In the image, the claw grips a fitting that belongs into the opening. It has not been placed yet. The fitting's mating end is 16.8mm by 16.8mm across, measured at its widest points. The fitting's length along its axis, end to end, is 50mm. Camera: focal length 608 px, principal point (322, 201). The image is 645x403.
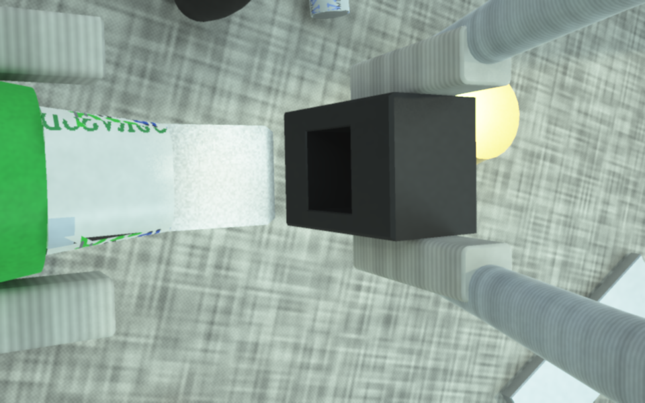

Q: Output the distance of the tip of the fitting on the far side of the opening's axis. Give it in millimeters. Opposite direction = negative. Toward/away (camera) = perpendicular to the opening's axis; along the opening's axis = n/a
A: -6.9
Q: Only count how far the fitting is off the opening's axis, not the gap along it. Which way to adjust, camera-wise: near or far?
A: Far.
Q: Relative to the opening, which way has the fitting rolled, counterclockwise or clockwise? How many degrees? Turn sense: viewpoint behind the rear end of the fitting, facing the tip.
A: 0 degrees
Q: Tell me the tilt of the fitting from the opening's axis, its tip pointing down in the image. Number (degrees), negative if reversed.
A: 0
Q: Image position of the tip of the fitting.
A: (256, 175)
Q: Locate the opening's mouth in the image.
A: (327, 170)
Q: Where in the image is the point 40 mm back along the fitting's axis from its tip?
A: (12, 181)
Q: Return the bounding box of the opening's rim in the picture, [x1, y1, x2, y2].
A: [305, 126, 351, 213]
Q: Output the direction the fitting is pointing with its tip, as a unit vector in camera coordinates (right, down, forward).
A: [0.87, -0.04, 0.50]
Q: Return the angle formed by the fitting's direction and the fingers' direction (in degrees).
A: 2 degrees
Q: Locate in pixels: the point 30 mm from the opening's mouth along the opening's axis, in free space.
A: (189, 173)
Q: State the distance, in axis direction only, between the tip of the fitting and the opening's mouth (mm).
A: 19.6 mm
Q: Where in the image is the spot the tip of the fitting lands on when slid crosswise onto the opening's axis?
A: (241, 172)
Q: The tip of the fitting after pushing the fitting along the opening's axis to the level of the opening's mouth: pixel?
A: (345, 173)
